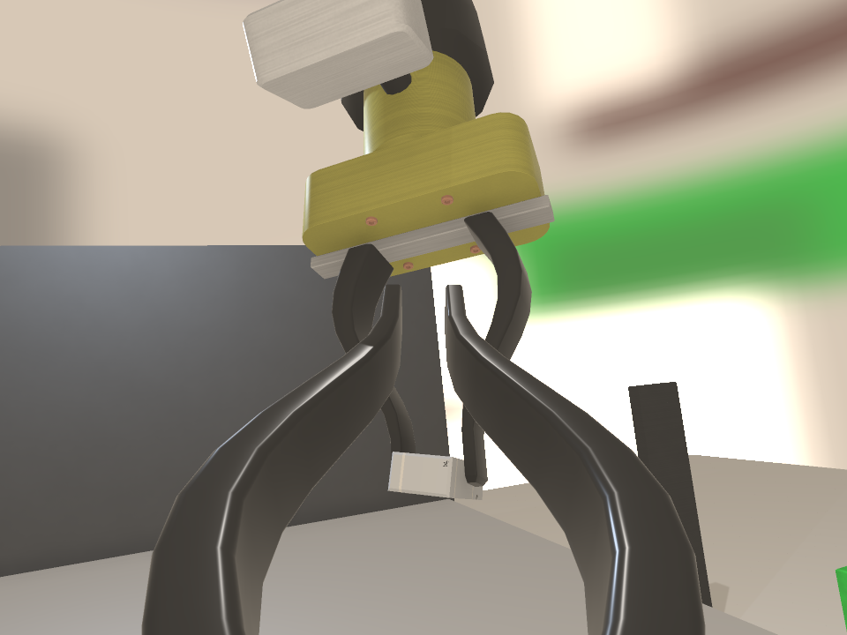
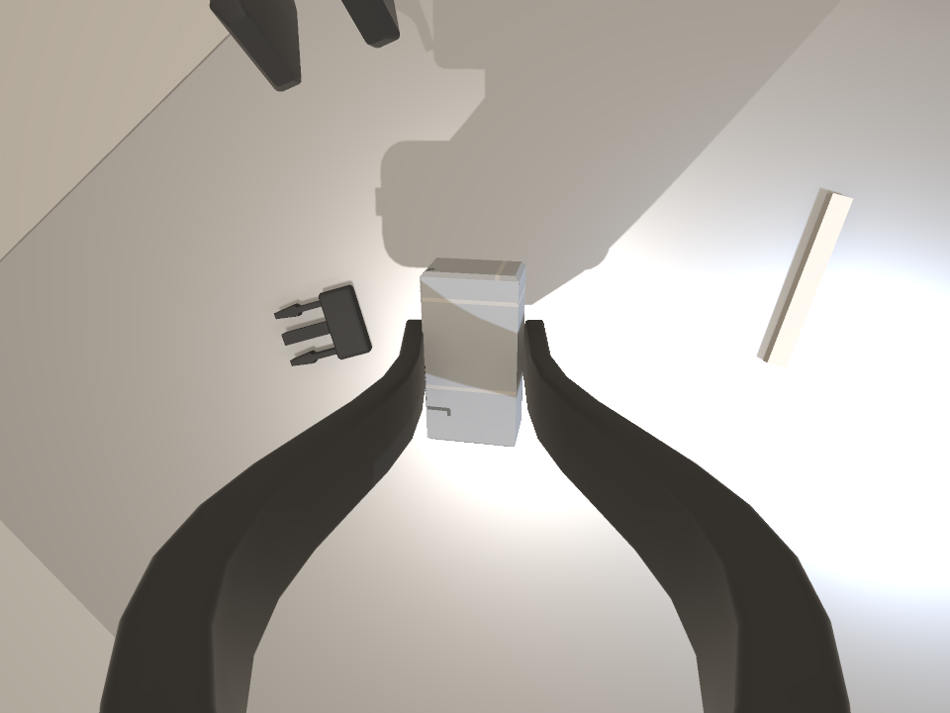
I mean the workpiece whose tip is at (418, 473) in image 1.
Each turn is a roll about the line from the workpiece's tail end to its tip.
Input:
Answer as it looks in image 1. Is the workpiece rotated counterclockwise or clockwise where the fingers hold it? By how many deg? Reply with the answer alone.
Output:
11° clockwise

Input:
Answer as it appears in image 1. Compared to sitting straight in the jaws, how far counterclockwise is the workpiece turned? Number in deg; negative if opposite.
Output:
-11
